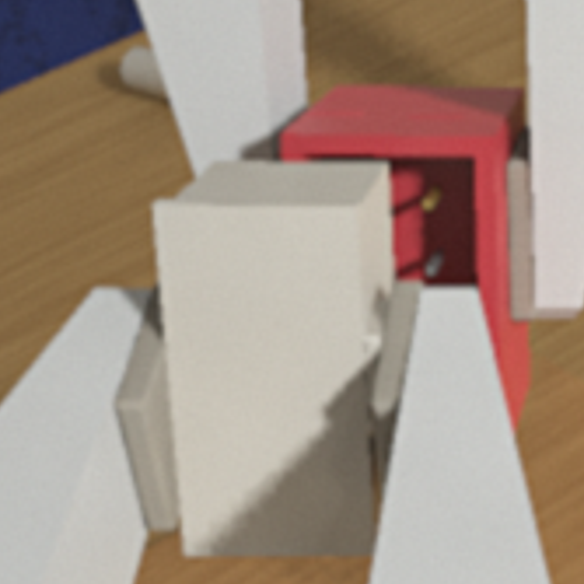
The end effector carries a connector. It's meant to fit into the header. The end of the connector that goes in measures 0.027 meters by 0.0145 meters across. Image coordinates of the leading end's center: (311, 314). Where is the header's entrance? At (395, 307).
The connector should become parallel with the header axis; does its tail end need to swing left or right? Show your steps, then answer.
Leading end at (311, 314)
10 mm back along its center line: (289, 350)
If it were straight, that would be at (284, 351)
The difference has a component of 5.1 px right
At about 12.26 px/mm, that's 5.1 / 12.26 = 0.4 mm
Its tail end leans asin(0.4 / 10) = 2° that way, so its leading end points left
Answer: Left
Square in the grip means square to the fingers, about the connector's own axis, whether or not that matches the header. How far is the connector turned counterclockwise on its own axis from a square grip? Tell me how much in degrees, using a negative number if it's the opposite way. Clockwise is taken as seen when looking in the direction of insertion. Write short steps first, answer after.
Across its leading end, its midline runs from (227, 314) to (395, 314)
Square in the fingers, that would run from (227, 314) to (395, 314)
So it's rolled about 0°
Answer: 0
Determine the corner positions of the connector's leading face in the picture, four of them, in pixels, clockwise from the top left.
(215, 160), (388, 161), (402, 459), (238, 459)
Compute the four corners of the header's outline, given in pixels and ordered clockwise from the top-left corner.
(301, 153), (474, 156), (483, 452), (319, 449)
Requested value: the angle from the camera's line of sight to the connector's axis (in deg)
20
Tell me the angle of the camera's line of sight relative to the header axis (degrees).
20
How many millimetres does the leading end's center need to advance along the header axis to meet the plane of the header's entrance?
4.0 mm
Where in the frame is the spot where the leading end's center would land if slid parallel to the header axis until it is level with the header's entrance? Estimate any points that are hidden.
(321, 301)
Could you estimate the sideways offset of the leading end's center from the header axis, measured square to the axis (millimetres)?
6.5
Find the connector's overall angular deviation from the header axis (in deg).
2
